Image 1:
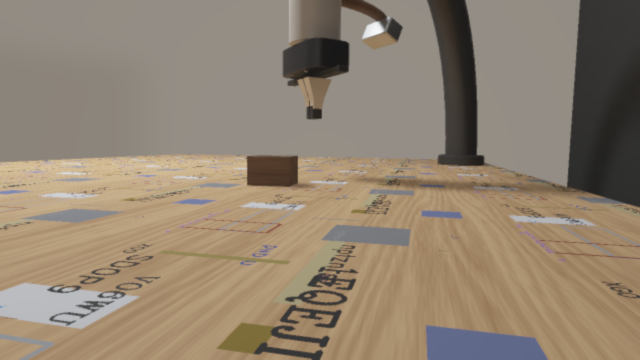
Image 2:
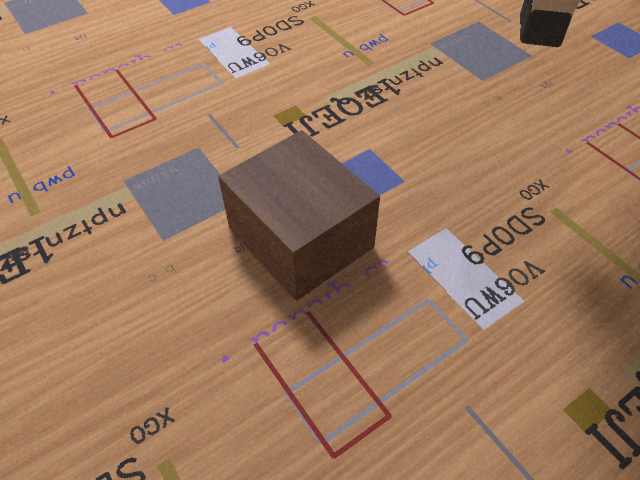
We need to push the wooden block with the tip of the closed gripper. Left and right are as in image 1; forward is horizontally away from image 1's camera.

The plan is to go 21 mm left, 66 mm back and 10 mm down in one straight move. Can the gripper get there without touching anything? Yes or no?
Yes
